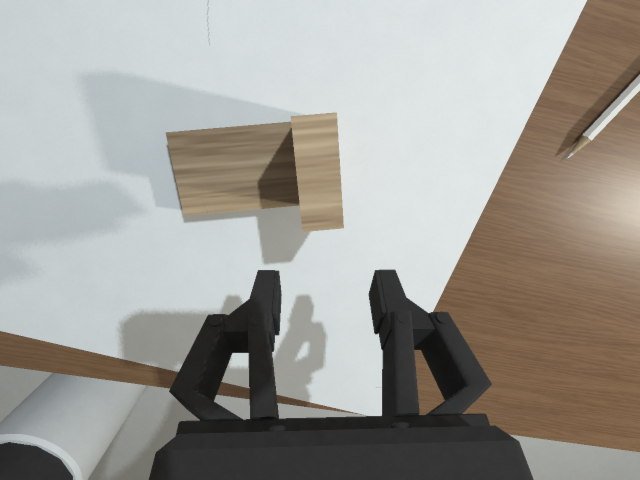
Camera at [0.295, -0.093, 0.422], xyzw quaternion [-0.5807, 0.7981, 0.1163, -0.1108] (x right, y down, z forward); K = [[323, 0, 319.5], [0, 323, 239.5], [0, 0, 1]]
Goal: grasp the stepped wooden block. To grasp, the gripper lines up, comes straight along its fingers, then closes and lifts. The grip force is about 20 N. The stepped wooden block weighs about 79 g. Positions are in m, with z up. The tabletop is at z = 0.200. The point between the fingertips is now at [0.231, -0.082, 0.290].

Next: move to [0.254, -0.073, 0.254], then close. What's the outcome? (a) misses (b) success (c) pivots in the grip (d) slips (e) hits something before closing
e

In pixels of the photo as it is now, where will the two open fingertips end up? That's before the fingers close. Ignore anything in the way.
[255, 222] and [332, 222]
